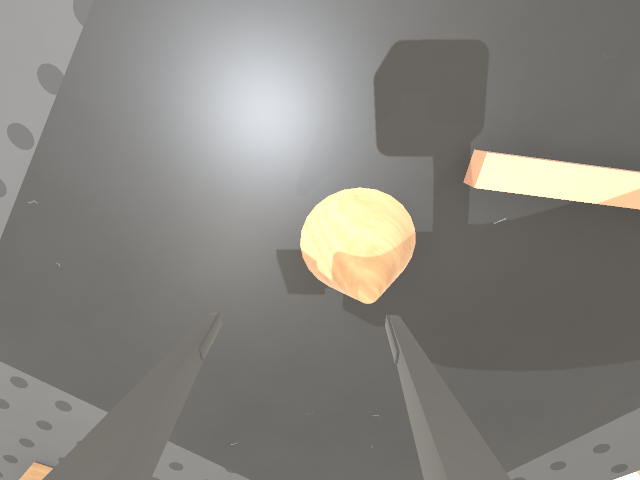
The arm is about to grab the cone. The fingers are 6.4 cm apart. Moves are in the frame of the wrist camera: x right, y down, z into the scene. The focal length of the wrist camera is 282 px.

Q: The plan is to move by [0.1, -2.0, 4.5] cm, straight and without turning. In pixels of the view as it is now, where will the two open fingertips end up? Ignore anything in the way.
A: [252, 259] and [369, 260]

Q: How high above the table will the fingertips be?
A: 2.2 cm

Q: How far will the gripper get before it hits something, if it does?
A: About 1.8 cm

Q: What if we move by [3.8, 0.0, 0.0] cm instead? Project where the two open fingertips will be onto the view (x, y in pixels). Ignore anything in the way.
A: [319, 318] and [485, 320]

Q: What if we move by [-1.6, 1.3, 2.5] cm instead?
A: [206, 330] and [339, 332]

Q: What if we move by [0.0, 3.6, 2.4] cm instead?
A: [238, 379] and [373, 381]
